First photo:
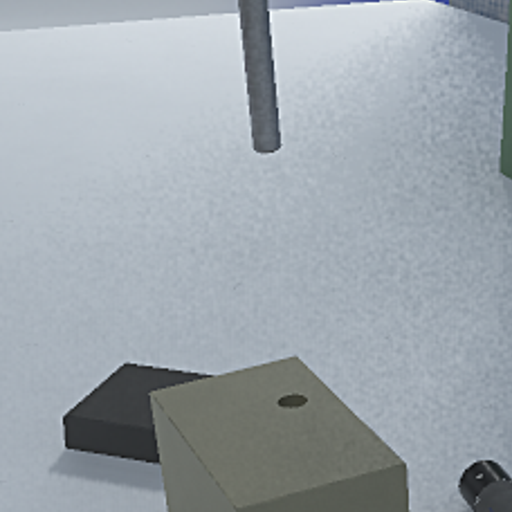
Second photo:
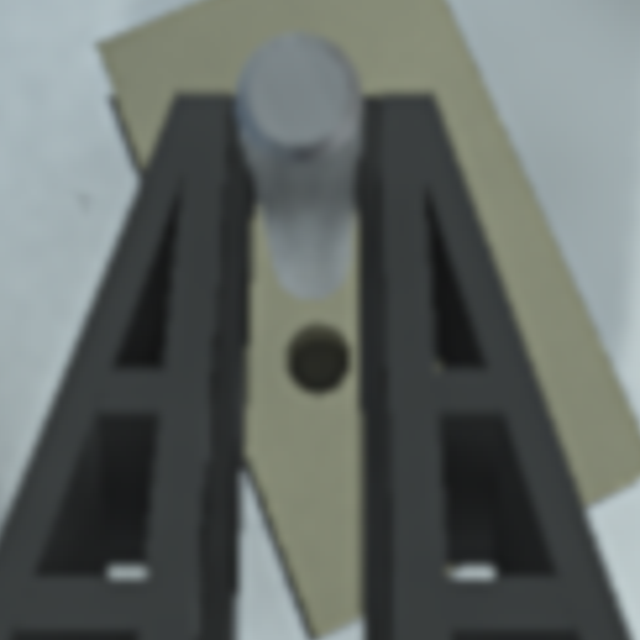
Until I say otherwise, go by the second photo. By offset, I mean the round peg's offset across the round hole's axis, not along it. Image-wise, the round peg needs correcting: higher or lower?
Lower
